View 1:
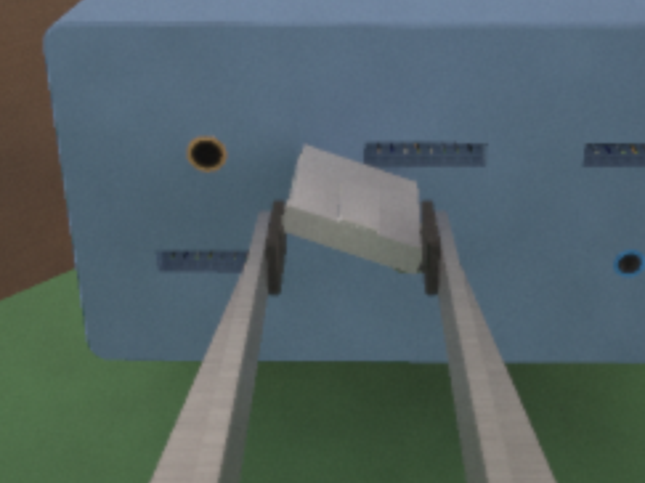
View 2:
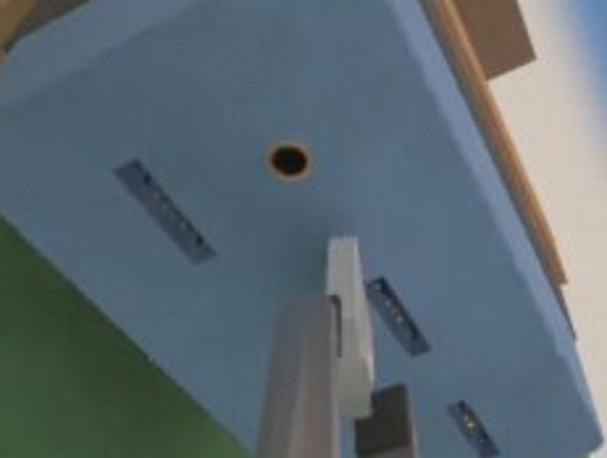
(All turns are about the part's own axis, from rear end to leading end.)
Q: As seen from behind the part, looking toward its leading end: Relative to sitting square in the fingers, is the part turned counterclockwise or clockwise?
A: clockwise
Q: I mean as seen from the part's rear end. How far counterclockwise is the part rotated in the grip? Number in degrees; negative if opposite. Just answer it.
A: -20
